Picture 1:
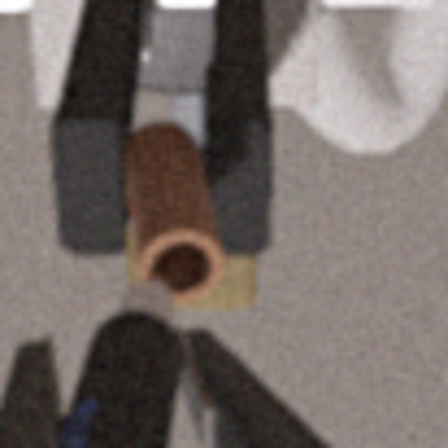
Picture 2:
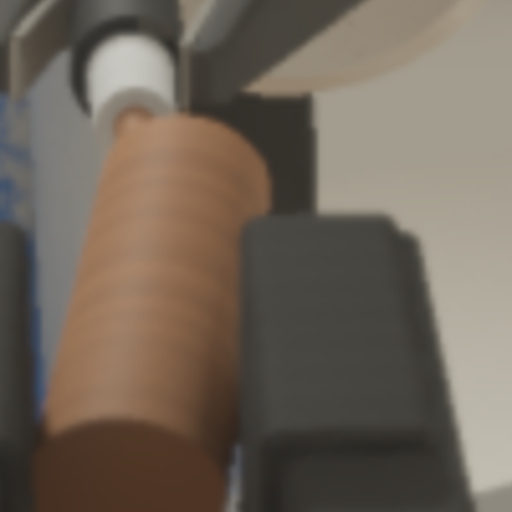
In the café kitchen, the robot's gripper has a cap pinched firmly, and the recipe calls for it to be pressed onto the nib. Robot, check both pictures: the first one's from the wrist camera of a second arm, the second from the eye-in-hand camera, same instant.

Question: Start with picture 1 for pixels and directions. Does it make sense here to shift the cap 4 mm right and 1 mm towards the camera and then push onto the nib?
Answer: Not yet. That move goes the wrong way. Tilt the cap's tail end 12° right and 14° away from the camera, pivoting on its leading end. Move the cap 4 mm left and 1 mm towards the camera. Then slide it straight on.
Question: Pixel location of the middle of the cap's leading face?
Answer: [181, 268]
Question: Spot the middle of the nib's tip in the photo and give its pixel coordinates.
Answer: [153, 279]
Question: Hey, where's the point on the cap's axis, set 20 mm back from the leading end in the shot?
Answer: [168, 195]
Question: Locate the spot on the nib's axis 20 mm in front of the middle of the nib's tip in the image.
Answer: [164, 234]
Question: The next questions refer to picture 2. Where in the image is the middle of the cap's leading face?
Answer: [185, 184]
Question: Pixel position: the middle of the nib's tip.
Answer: [138, 165]
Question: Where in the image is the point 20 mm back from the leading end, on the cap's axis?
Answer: [153, 357]
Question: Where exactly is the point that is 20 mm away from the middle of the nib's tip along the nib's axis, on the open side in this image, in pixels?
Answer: [147, 257]
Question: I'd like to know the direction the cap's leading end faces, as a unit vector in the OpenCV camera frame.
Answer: [0.12, -0.50, 0.85]
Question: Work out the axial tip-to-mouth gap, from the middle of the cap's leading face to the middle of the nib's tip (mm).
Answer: 10
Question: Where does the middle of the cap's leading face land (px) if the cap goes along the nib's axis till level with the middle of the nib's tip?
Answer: [179, 140]
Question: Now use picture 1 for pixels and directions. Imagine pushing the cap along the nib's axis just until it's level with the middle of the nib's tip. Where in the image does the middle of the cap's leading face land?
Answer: [177, 293]
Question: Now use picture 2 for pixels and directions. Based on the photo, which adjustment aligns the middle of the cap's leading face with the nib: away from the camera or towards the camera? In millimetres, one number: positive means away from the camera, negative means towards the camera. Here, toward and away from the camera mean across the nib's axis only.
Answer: 2
